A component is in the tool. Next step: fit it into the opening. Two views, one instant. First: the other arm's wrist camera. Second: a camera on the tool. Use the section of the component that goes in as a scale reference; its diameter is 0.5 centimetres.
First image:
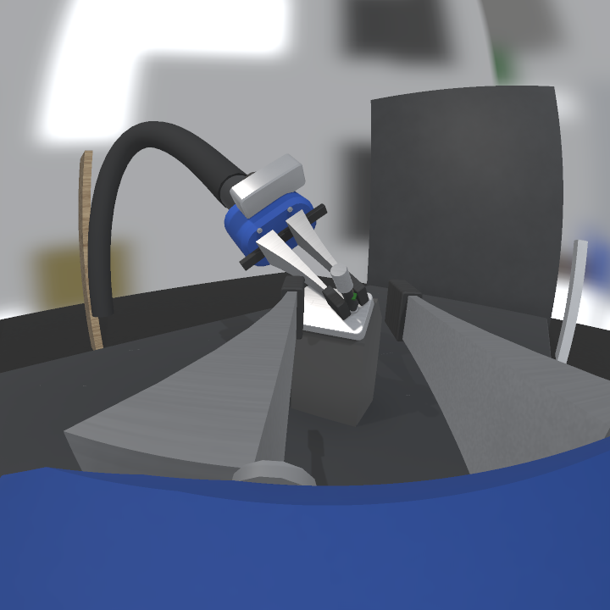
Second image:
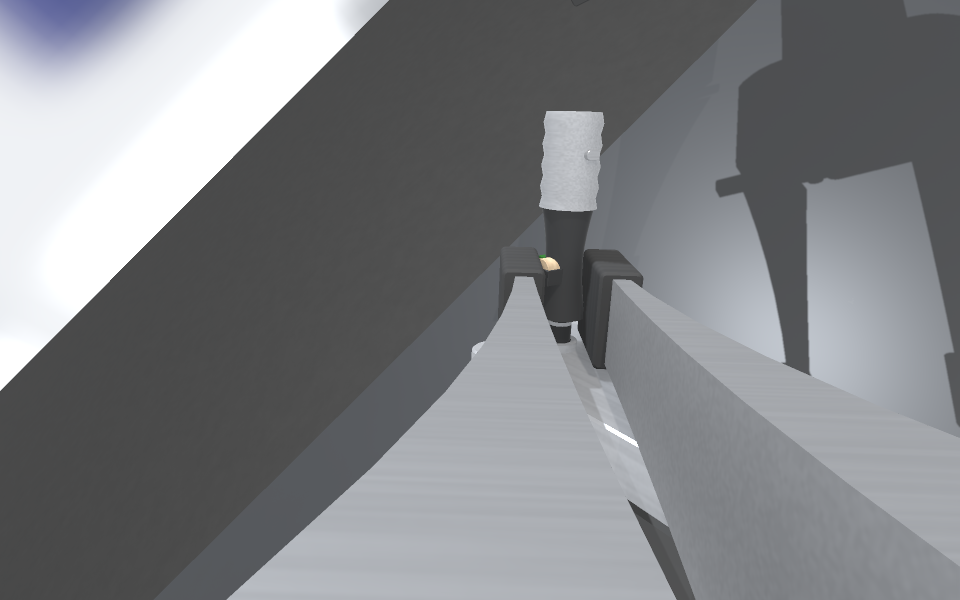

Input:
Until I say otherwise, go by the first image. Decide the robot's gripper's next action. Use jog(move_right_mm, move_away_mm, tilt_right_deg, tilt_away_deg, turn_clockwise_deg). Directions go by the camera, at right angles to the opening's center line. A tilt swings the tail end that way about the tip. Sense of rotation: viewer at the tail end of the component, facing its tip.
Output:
jog(0.1, -0.1, 0, 0, 0)
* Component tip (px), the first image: (353, 308)
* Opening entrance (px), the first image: (353, 308)
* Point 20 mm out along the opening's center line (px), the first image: (347, 293)
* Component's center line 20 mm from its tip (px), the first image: (347, 293)
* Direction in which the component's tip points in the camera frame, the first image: [0.32, 0.53, 0.78]
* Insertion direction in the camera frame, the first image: [0.32, 0.54, 0.78]
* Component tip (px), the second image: (558, 338)
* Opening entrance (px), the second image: (558, 339)
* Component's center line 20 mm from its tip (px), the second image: (565, 246)
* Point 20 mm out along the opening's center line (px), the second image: (564, 247)
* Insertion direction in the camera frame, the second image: [-0.02, 0.96, 0.29]
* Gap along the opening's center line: 0 mm
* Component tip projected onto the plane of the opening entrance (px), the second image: (558, 339)
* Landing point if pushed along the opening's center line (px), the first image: (353, 308)
